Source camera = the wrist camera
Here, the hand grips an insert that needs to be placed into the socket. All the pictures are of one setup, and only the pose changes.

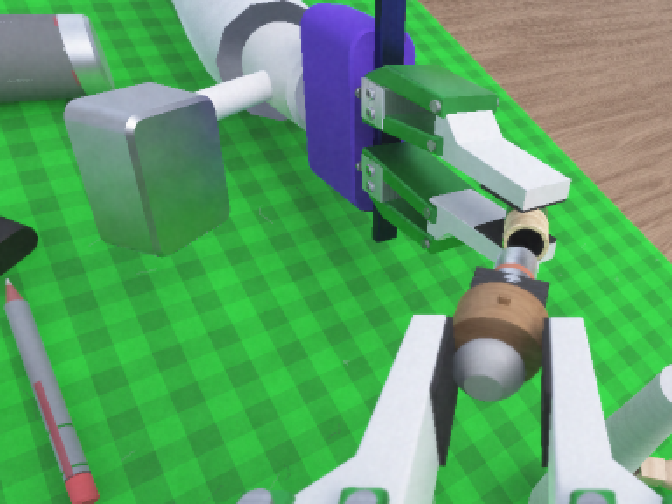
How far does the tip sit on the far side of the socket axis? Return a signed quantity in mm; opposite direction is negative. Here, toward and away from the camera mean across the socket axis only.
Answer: -9.3

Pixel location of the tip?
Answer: (518, 262)

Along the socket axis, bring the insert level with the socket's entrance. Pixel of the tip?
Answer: (520, 220)

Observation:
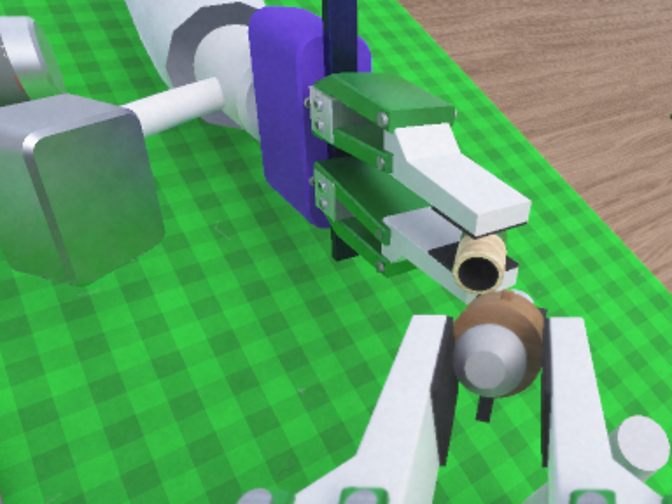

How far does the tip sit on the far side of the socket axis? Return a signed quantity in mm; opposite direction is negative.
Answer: 5.3

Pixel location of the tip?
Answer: (515, 308)

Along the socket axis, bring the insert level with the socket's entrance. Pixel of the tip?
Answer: (516, 292)

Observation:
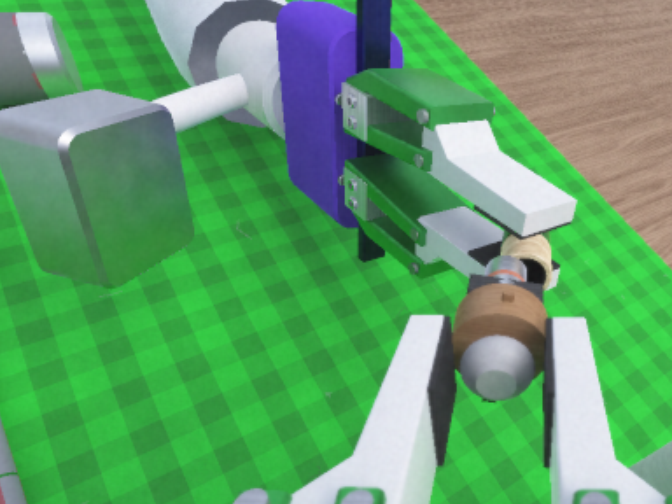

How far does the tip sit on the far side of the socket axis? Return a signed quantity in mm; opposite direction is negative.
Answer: -2.0

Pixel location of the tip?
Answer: (506, 272)

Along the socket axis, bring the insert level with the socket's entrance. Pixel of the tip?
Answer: (506, 269)

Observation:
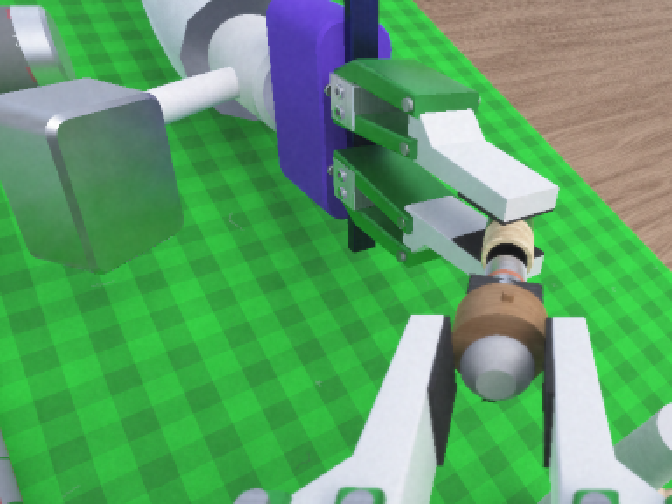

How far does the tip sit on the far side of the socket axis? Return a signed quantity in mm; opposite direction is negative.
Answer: 0.0

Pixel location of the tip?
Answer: (506, 272)

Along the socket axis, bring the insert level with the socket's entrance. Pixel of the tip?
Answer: (507, 260)

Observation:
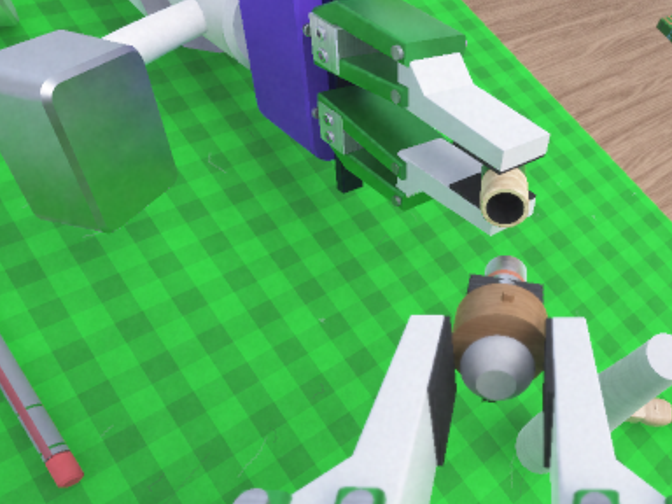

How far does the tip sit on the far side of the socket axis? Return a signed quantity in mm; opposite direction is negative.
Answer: 3.9

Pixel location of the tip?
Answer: (506, 272)

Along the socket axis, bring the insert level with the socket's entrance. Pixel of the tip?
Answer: (504, 218)

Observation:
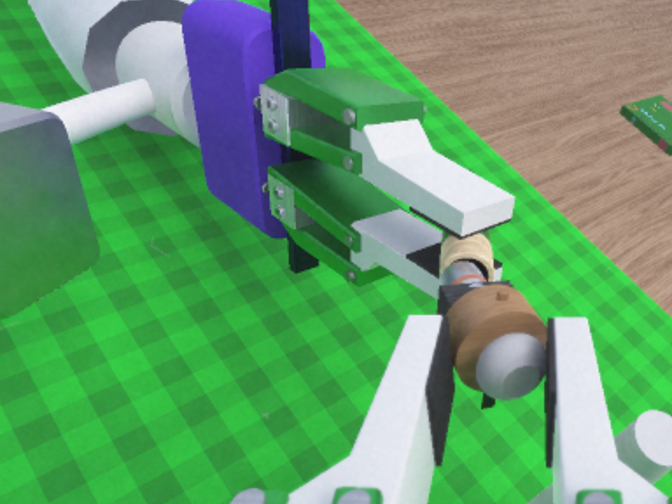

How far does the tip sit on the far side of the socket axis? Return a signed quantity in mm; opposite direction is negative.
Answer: -0.3

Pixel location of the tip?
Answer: (459, 279)

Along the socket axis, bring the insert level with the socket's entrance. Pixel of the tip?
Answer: (459, 275)

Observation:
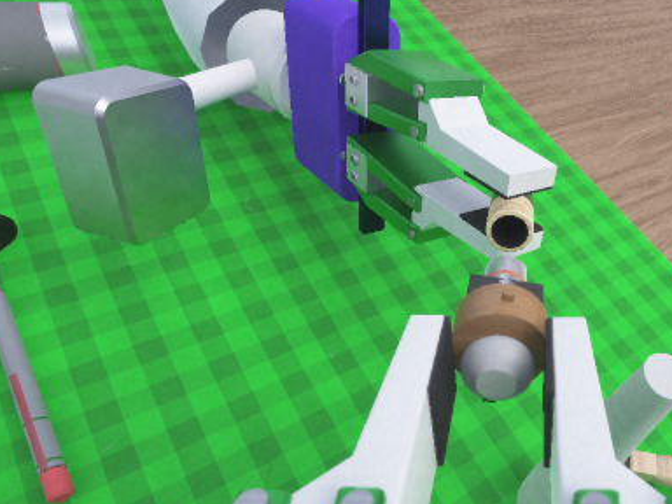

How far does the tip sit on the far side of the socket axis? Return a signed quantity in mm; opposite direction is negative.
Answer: 0.0

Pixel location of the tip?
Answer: (506, 272)

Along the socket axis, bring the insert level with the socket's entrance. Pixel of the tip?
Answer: (509, 232)

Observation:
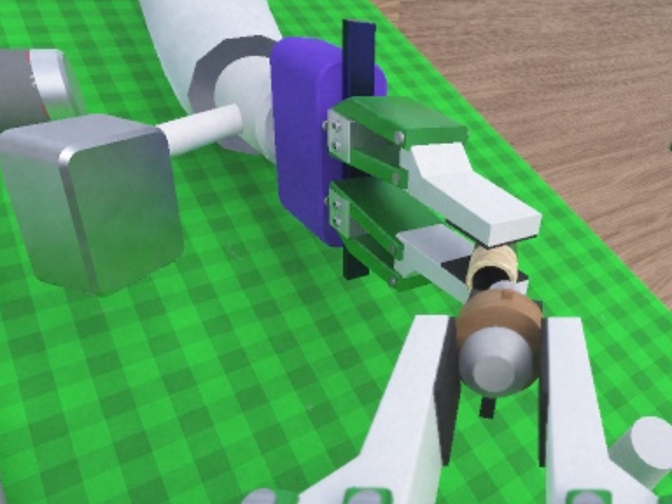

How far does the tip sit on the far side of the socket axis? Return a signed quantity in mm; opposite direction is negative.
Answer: -0.8

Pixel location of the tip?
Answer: (505, 299)

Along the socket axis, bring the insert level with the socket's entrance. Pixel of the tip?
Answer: (507, 283)
